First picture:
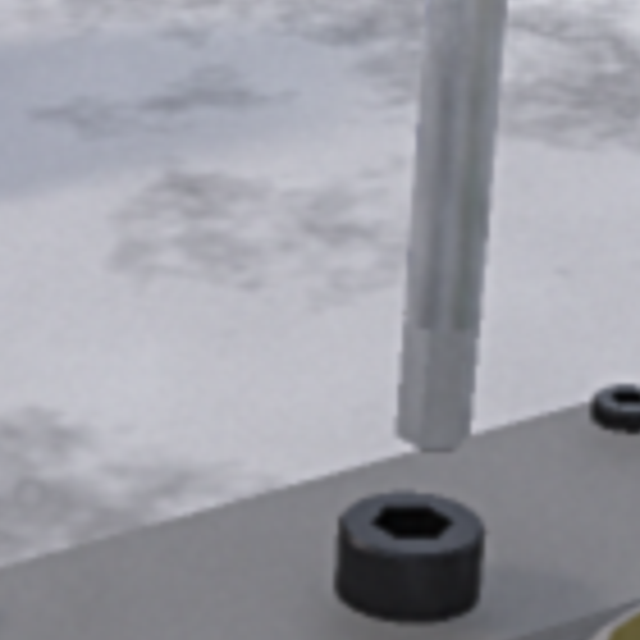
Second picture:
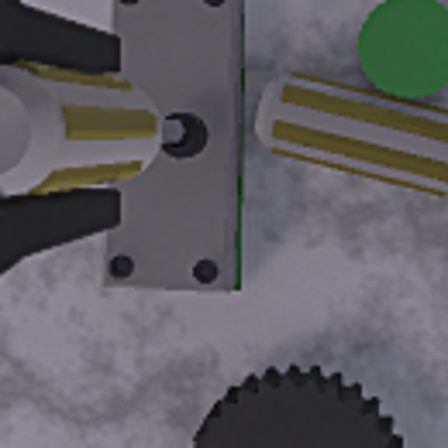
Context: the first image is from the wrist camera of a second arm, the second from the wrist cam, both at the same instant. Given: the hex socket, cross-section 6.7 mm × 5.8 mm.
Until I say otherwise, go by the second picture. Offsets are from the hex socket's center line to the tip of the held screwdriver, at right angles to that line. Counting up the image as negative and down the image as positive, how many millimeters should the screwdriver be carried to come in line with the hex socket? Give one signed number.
+1.1 mm
